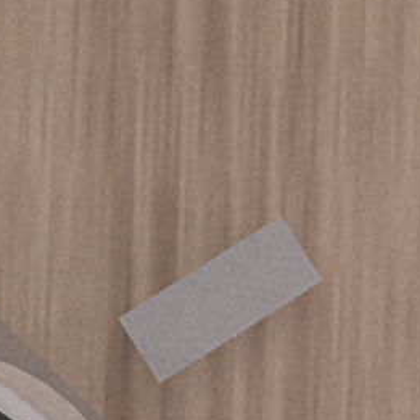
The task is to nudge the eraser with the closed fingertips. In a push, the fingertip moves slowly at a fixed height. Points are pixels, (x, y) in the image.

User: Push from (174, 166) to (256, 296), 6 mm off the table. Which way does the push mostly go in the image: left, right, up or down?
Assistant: down

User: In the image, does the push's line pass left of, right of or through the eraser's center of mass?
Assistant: Right of it

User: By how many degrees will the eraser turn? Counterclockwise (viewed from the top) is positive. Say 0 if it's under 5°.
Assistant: -39
